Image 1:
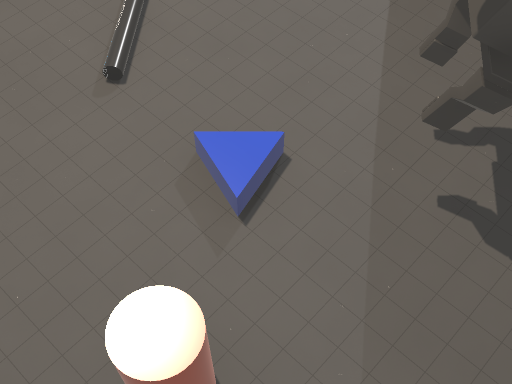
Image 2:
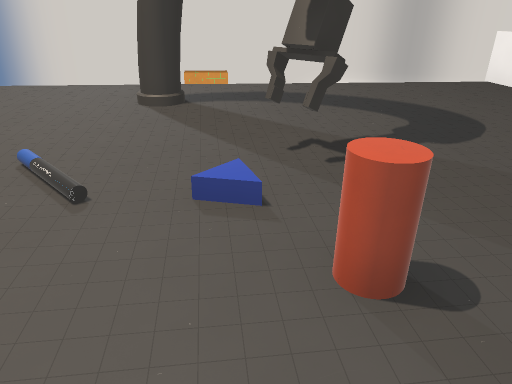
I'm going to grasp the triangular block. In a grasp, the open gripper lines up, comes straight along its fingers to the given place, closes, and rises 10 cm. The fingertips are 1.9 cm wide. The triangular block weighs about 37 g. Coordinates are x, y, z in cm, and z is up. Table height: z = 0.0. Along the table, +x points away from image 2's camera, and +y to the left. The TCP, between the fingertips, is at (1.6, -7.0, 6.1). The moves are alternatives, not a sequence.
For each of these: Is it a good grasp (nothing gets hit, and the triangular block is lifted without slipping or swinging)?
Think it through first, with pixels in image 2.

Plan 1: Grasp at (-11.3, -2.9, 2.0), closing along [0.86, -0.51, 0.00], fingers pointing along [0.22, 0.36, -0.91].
Open fingertips: (238, 191) and (266, 172)
Their height above the table: 2.0 cm
Way in: clear.
The fingers overlap it by 0.7 cm from their tips.
They meet a corner or a slope.
That's too steep for friction to hold.
Answer: No.

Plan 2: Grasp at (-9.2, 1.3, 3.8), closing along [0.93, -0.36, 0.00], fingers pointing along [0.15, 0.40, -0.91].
Open fingertips: (194, 162) and (218, 146)
Their height above the table: 3.8 cm
Way in: clear.
Between the pads: nothing. They close 1.2 cm short of it.
Answer: No.
